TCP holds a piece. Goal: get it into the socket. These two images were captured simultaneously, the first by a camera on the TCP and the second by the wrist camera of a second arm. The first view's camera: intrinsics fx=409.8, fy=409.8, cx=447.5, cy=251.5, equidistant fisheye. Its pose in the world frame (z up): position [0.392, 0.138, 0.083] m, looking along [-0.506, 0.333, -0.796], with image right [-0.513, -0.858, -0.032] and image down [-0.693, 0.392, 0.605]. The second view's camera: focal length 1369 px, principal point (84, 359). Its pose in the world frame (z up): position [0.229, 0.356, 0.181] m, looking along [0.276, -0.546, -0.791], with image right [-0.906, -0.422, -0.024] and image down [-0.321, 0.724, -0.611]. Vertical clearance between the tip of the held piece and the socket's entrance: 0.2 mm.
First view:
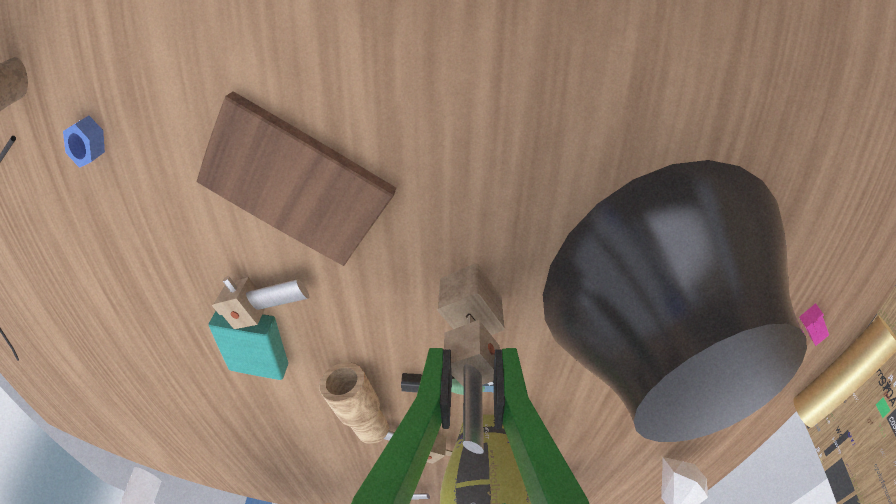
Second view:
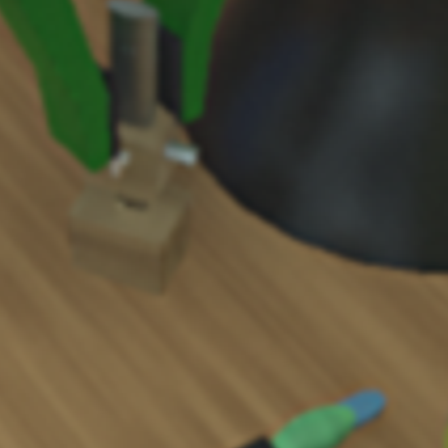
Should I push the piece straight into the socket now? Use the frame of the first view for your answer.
Yes. It's lined up and straight, so slide it straight in.
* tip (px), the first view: (472, 320)
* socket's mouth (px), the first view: (471, 320)
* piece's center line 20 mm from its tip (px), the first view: (472, 368)
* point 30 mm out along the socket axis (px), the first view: (472, 396)
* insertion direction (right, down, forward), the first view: [0.03, -0.60, 0.80]
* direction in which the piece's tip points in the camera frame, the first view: [0.03, -0.61, 0.79]
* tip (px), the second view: (131, 201)
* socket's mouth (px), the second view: (130, 203)
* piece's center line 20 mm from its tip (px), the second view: (131, 125)
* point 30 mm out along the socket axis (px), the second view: (131, 84)
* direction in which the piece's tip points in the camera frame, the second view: [0.02, 0.61, 0.79]
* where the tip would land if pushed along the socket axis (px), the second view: (131, 202)
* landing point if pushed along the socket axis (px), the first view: (472, 319)
